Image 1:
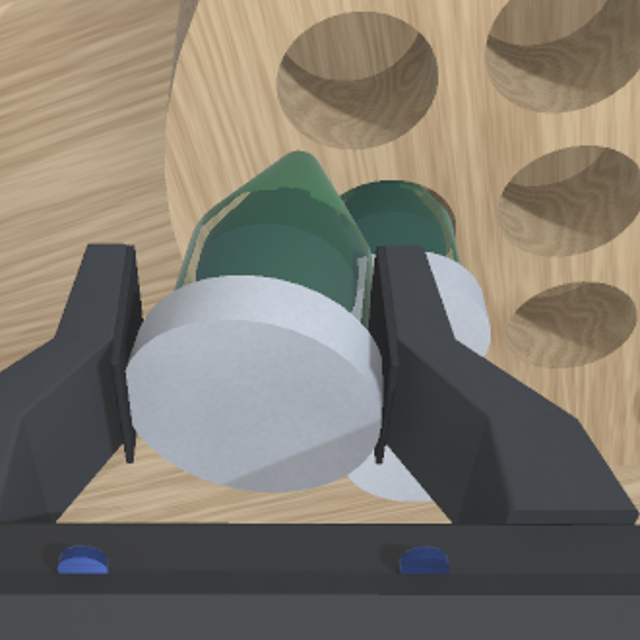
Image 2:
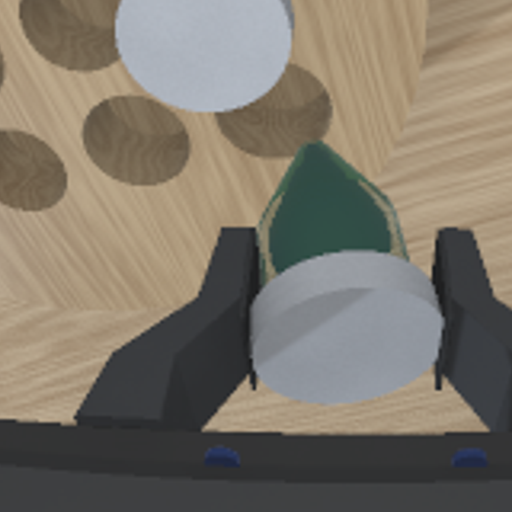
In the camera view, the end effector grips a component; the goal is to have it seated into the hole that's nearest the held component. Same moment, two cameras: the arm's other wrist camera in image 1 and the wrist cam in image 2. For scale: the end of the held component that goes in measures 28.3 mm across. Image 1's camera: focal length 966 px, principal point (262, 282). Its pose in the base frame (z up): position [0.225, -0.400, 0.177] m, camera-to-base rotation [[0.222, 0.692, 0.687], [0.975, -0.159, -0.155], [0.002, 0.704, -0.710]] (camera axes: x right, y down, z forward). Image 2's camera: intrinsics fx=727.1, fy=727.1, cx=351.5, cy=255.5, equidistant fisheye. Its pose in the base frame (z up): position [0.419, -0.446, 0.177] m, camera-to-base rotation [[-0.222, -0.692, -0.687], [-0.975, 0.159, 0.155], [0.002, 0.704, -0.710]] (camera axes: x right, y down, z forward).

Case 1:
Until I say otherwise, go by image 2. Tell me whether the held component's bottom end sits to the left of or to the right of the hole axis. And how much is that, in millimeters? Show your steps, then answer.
Leading end at (313, 152), hole at (272, 111)
Gap along the axis ≈ 21.0 mm
Pushed straight in, it lands at (316, 101)
Its miss has a component of 42.5 px to the right
Scale that way ≈ 4.03 px/mm
Offset = 42.5 / 4.03 = 10.5 mm
So: 10.5 mm right

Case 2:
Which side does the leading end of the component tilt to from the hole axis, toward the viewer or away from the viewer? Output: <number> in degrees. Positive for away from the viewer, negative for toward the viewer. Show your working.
If it were straight, the component would be seen about 37° from end-on
It's seen about 39° from end-on
Its back end leans 39 - 37 = 2° away from the viewer, so its leading end points toward the viewer
So: -2

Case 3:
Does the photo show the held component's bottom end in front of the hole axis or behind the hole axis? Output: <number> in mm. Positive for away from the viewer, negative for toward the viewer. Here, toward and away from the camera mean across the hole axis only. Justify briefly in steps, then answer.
Image 2: leading end at (313, 152), hole at (272, 111)
Image 1: leading end at (300, 167), hole at (357, 84)
Let g be the gap along the axis, d the offset away from image 2's camera, and s the offset to the right in image 2
s ≈ 10.6 mm
In image 2 it looks 7.6 mm out along the axis: 0.56 g + 0.83 d - 0.04 s = 7.6
In image 1 it looks 12.4 mm out along the axis: 0.55 g - 0.79 d - 0.26 s = 12.4
Solving: g = 21.0 mm, d = -4.5 mm
So: -4.5

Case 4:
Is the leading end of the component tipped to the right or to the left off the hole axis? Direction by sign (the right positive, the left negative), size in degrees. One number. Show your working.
Leading end at (313, 152)
50 mm back along its center line: (345, 329)
If it were straight, that would be at (303, 324)
The difference has a component of 43.7 px to the right
At about 5.69 px/mm, that's 43.7 / 5.69 = 7.7 mm
Its back end leans asin(7.7 / 50) = 9° that way, so its leading end points to the left
So: -9
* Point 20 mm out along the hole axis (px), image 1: (365, 150)
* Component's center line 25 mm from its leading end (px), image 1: (280, 263)
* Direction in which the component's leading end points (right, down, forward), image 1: [0.15, -0.67, 0.73]
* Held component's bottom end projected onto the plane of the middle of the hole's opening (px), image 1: (296, 97)

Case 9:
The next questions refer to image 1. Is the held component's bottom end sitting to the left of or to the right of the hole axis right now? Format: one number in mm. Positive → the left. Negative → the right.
11.4
